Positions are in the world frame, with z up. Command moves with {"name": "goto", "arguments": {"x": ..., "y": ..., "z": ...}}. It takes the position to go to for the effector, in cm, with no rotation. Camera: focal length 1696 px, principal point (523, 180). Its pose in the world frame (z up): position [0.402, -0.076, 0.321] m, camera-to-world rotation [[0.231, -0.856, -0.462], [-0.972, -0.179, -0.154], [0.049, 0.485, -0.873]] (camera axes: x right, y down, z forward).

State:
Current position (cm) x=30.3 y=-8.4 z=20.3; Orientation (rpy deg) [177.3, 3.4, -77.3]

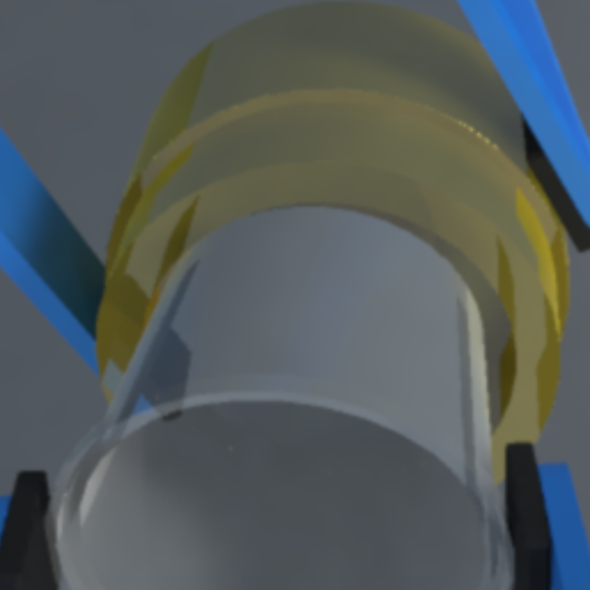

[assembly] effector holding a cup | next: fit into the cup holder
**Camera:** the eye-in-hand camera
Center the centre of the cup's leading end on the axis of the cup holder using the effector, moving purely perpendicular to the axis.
{"name": "goto", "arguments": {"x": 29.6, "y": -8.6, "z": 20.3}}
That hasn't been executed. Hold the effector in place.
{"name": "goto", "arguments": {"x": 30.3, "y": -8.4, "z": 20.3}}
